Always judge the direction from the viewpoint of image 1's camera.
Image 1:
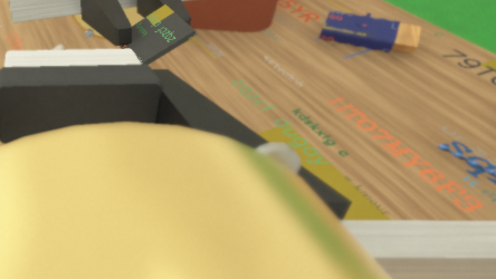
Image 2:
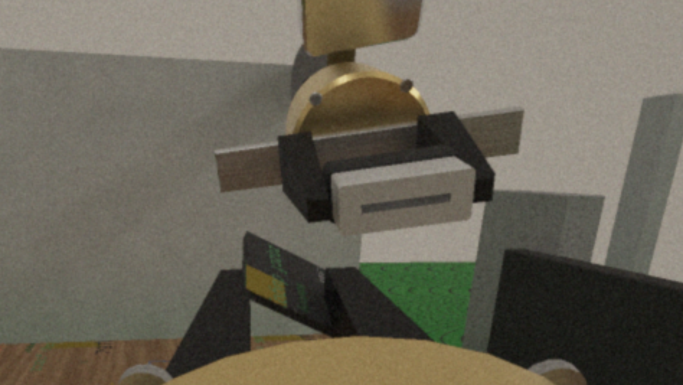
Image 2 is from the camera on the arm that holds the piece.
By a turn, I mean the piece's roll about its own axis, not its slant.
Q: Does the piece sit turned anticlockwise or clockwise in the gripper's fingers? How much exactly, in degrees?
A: 29° anticlockwise
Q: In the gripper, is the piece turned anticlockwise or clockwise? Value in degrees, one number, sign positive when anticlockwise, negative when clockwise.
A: 29
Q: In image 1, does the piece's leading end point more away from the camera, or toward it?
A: Toward
